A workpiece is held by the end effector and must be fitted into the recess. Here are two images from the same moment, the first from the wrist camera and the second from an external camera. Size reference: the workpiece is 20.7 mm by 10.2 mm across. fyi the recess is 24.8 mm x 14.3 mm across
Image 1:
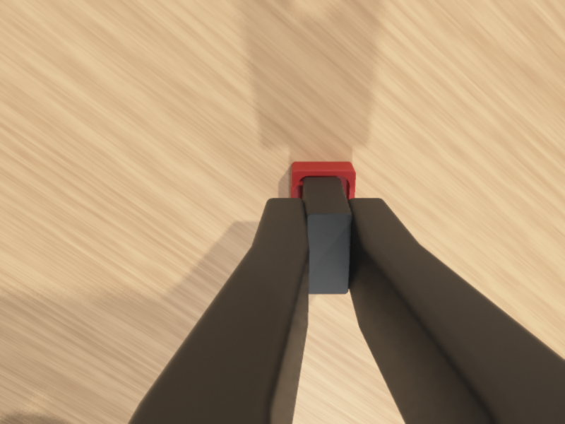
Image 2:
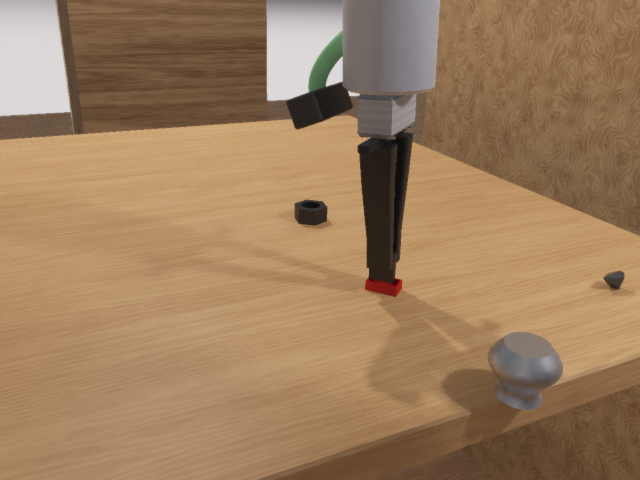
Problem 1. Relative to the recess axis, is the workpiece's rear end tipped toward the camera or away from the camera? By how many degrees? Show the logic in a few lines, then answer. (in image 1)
If it were straight, the workpiece would be seen about 22° from end-on
It's seen about 22° from end-on
Its rear end leans 22 - 22 = 0°
Answer: 0 deg
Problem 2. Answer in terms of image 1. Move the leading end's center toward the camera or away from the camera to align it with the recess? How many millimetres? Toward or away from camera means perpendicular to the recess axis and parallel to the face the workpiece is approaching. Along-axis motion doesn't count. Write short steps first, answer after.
Image 1: leading end at (320,212), recess at (322,218)
Image 2: leading end at (381,278), recess at (384,280)
Let g be the gap along the axis, d the offset away from image 1's camera, and s the offset to the right in image 1
s ≈ -0.3 mm
In image 1 it looks -1.5 mm out along the axis: 0.39 g + 0.92 d = -1.5
In image 2 it looks 1.2 mm out along the axis: 0.89 g - 0.05 d + 0.45 s = 1.2
Solving: g = 1.4 mm, d = -2.2 mm
Answer: away, 2.2 mm
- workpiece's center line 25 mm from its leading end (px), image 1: (327,253)
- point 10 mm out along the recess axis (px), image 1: (325,232)
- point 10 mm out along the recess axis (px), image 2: (384,269)
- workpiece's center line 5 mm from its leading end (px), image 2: (382,273)
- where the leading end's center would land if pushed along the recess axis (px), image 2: (381,279)
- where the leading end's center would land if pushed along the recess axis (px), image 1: (320,211)
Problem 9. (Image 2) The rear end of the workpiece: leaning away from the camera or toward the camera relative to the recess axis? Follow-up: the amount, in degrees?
0 deg
